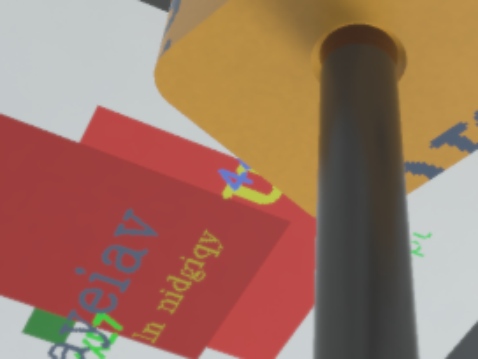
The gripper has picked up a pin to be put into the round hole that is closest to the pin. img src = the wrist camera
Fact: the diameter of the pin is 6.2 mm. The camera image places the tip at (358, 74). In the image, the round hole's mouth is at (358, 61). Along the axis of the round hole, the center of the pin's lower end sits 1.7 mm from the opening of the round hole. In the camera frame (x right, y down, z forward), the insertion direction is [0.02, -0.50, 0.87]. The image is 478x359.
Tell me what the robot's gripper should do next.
It's lined up and straight, so guide it straight in.
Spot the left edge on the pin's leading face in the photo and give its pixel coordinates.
(320, 75)
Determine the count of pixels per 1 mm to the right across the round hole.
12.2
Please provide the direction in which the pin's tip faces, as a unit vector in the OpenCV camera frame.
[0.02, -0.50, 0.87]
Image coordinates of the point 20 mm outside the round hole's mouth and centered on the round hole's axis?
(363, 251)
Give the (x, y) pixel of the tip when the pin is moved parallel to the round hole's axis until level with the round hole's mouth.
(358, 61)
